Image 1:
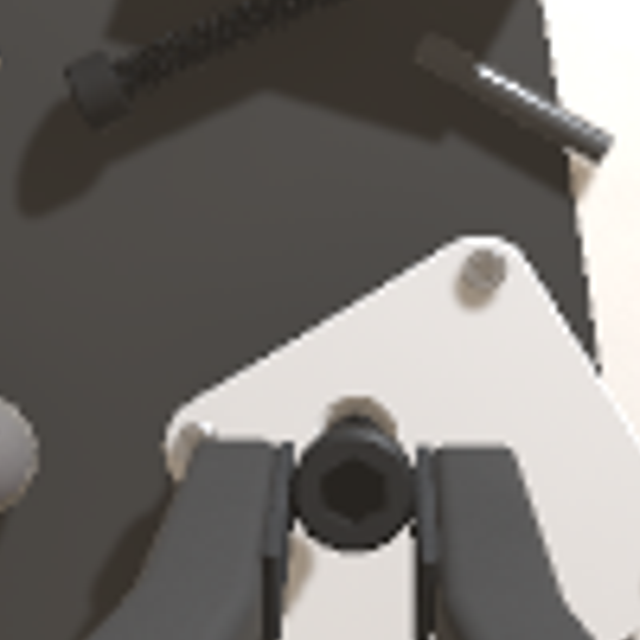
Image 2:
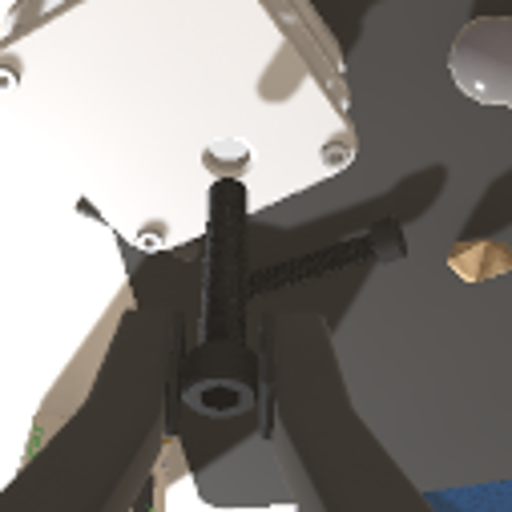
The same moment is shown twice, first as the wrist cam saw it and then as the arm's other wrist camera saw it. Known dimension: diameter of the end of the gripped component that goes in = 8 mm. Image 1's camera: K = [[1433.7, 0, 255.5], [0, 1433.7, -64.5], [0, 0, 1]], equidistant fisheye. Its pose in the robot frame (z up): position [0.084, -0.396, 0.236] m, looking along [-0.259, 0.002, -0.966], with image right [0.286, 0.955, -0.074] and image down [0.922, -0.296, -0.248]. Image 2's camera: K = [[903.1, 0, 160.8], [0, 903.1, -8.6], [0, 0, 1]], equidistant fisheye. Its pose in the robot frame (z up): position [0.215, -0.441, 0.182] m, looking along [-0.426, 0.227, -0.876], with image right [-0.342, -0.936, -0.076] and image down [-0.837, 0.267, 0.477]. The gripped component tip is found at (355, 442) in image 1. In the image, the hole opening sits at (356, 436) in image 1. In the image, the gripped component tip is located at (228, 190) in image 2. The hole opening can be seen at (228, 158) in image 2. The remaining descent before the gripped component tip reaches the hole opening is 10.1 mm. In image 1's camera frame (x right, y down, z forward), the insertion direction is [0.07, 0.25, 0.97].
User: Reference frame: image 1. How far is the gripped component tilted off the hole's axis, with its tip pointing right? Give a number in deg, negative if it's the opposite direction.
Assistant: 0
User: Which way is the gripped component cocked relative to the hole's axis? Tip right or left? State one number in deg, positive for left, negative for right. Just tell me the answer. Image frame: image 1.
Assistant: 0
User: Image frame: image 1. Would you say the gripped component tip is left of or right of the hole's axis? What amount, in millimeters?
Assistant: 0.0 mm
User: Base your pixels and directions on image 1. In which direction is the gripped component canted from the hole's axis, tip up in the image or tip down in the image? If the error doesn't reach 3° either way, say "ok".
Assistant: ok
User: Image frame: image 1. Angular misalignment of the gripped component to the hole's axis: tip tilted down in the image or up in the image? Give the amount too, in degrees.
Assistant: 0°
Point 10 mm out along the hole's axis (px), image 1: (355, 443)
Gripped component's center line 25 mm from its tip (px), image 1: (354, 463)
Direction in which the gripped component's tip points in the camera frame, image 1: [0.07, 0.25, 0.97]
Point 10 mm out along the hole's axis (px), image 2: (227, 189)
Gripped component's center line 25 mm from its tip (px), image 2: (224, 282)
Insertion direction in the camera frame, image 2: [0.08, -0.48, 0.88]
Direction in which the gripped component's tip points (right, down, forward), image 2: [0.08, -0.48, 0.87]
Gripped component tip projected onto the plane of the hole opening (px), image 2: (228, 158)
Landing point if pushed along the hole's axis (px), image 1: (355, 435)
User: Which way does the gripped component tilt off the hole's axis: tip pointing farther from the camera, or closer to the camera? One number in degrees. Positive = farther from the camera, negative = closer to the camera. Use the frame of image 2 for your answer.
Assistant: 0
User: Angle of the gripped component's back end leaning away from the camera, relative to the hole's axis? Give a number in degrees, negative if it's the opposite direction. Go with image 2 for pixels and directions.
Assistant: 0
